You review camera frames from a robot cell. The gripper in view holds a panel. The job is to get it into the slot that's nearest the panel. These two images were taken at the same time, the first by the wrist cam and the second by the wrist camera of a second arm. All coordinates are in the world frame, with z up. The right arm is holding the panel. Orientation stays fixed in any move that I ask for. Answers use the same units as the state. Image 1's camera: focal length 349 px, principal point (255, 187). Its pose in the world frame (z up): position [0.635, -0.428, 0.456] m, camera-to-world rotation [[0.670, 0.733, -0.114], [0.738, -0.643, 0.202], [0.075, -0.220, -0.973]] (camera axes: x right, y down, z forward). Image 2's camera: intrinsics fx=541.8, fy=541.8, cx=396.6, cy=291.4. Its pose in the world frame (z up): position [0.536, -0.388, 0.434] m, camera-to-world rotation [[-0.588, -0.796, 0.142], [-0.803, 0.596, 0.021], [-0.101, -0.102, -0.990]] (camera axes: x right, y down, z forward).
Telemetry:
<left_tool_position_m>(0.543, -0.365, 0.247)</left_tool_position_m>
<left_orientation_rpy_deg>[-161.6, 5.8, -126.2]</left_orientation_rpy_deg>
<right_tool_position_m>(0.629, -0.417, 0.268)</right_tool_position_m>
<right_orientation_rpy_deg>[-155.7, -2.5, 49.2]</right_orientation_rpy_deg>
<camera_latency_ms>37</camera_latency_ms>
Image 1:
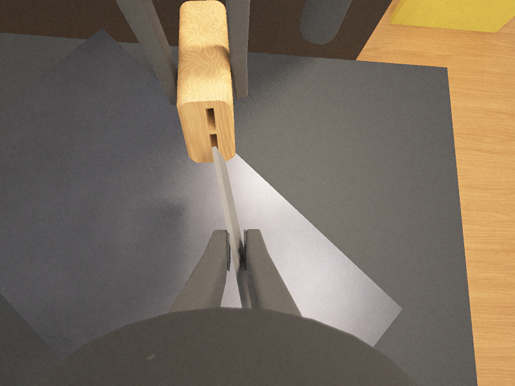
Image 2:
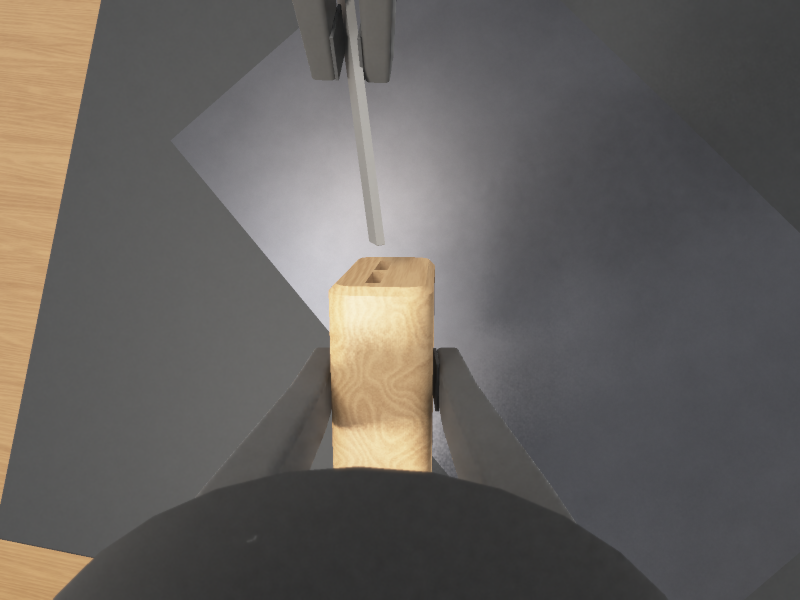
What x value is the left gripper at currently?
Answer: 0.543 m
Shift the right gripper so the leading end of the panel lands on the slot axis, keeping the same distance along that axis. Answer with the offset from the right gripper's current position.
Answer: (-0.002, -0.002, 0.001)
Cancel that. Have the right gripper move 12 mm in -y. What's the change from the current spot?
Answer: (0.000, -0.012, 0.000)
